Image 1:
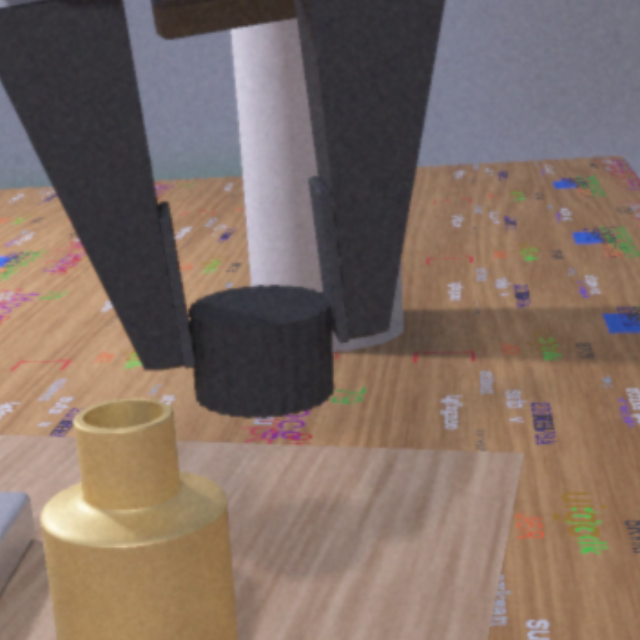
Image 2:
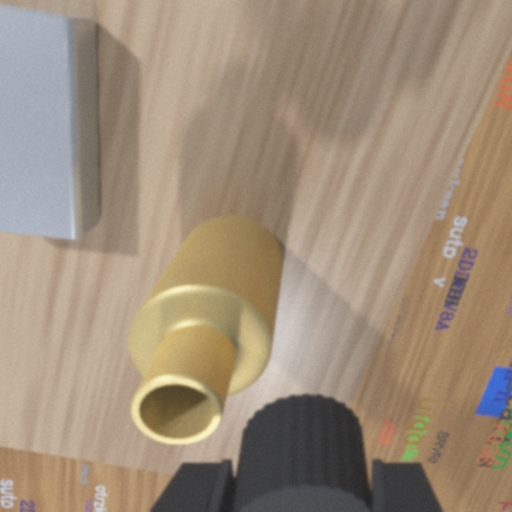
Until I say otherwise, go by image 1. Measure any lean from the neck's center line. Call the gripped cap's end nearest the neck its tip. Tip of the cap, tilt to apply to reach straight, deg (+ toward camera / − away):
3°

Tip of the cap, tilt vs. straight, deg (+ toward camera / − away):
-3°

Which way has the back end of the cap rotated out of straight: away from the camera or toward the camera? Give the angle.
Toward the camera, 3°

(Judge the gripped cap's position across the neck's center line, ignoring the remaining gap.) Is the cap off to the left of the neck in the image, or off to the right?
It's off to the right.

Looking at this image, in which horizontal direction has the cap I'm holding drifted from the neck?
To the right.

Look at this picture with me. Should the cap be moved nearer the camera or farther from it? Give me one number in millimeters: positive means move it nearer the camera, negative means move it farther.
-5.6 mm

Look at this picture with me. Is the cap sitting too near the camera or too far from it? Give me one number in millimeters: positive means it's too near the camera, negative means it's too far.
+5.6 mm
